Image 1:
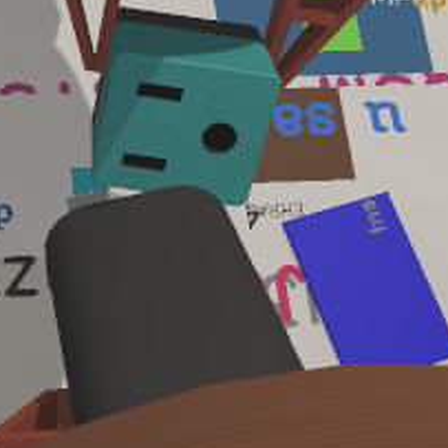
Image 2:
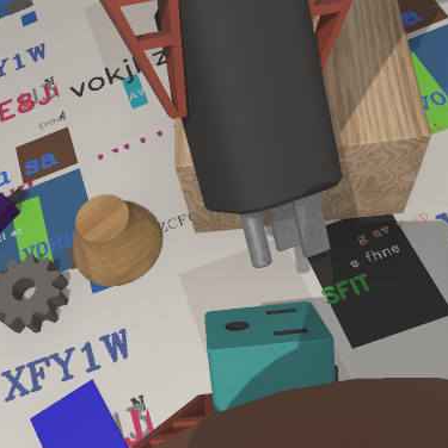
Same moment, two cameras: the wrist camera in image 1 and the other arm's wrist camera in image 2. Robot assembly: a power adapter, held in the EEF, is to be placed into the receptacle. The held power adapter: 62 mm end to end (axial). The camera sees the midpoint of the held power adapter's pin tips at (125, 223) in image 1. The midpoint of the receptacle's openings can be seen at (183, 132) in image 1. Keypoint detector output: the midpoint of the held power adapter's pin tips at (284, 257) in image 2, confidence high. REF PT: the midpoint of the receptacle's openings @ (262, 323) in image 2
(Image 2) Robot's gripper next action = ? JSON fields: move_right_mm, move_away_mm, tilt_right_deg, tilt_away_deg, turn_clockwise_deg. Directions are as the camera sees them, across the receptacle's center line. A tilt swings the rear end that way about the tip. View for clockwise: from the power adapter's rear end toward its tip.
{"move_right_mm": -6.0, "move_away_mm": -12.7, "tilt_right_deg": 9, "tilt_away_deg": 0, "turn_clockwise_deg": 20}
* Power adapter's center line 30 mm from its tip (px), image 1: (163, 343)
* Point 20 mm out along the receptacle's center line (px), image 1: (193, 189)
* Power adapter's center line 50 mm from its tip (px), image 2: (234, 43)
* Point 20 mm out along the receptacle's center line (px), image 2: (255, 238)
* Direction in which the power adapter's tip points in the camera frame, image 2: [0.28, 0.93, 0.25]
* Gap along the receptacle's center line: 11.7 mm
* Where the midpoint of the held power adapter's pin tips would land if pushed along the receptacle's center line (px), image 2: (287, 302)
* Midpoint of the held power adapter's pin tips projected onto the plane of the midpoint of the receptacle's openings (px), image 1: (123, 189)
